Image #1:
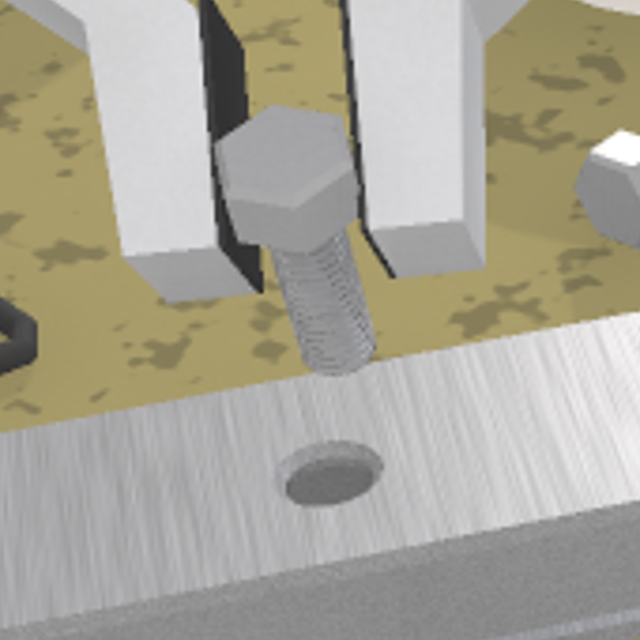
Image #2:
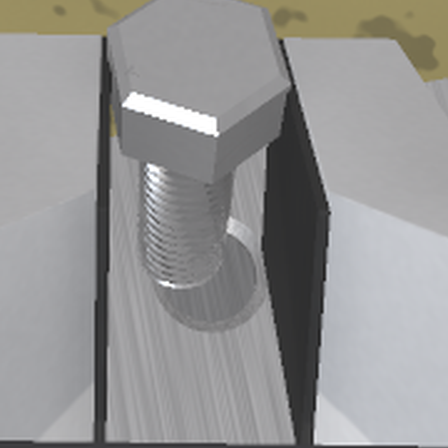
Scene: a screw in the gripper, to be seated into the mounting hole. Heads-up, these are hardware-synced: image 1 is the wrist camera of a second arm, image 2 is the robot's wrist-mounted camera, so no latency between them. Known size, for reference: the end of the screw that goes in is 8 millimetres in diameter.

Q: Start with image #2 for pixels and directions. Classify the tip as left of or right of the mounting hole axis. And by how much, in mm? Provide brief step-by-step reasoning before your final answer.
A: Tip at [180, 251], mounting hole at [210, 271]
Gap along the axis ≈ 14.5 mm
Pushed straight in, it lands at [176, 286]
Its miss has a component of 34.4 px left
Scale that way ≈ 10.07 px/mm
Offset = 34.4 / 10.07 = 3.4 mm
So: 3.4 mm left
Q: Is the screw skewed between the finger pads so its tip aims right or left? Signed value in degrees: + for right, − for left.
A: 0
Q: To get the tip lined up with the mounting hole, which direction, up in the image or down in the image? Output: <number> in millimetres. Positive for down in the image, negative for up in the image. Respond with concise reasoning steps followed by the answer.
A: Tip at [180, 251], mounting hole at [210, 271]
Gap along the axis ≈ 14.5 mm
Pushed straight in, it lands at [176, 286]
Its miss has a component of 14.3 px down in the image
Scale that way ≈ 10.17 px/mm
Offset = 14.3 / 10.17 = 1.4 mm
So: -1.4
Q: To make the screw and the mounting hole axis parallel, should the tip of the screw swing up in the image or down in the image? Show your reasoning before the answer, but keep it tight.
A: Tip at [180, 251]
20 mm back along its center line: [191, 122]
If it were straight, that would be at [186, 188]
The difference has a component of 68.5 px up in the image
At about 12.5 px/mm, that's 68.5 / 12.5 = 5.5 mm
Its upper end leans asin(5.5 / 20) = 16° that way, so its tip points down in the image
So: Up
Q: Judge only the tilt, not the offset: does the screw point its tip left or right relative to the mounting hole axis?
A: Left
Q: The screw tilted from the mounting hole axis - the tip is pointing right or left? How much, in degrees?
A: 2° left
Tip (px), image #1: [339, 349]
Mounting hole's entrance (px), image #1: [327, 473]
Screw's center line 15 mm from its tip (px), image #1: [311, 251]
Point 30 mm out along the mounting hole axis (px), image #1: [280, 230]
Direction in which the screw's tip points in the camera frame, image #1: [0.04, 0.60, 0.80]
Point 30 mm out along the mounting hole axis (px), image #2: [227, 186]
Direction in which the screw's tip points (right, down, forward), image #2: [-0.01, 0.68, 0.73]
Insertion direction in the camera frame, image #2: [0.02, 0.46, 0.89]
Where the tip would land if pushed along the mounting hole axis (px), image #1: [360, 462]
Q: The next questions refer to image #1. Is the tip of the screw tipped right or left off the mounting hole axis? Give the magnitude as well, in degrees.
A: 4° right
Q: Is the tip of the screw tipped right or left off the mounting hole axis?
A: Right
